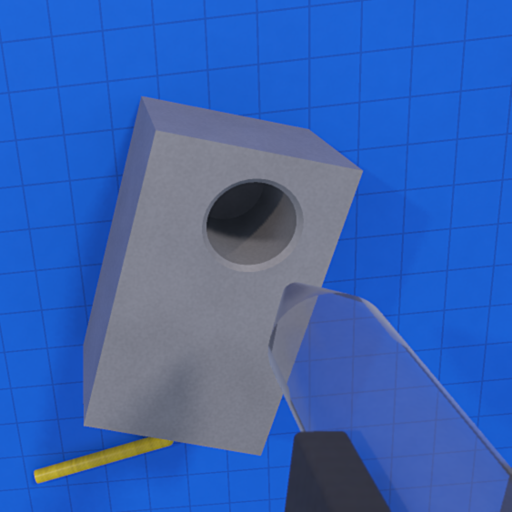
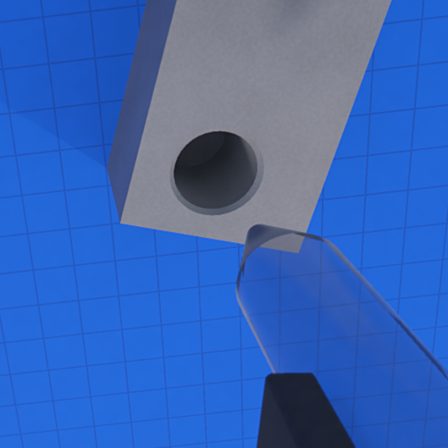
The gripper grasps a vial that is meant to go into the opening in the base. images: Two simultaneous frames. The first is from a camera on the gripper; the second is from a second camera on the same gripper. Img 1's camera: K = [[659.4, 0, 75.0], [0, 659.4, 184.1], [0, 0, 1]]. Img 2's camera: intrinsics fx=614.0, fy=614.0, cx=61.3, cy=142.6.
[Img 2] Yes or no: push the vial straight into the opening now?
Yes. It's lined up and straight, so slide it straight in.
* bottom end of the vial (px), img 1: (295, 293)
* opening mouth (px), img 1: (252, 226)
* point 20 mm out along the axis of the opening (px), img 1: (278, 267)
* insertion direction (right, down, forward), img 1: [0.01, -0.33, 0.94]
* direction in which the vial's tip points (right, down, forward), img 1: [0.01, -0.33, 0.94]
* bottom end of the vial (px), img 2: (258, 234)
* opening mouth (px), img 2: (216, 172)
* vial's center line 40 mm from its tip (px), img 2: (362, 386)
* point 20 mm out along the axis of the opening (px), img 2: (242, 210)
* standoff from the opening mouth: 30 mm
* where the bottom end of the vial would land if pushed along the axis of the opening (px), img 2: (216, 172)
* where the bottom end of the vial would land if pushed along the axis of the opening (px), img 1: (252, 226)
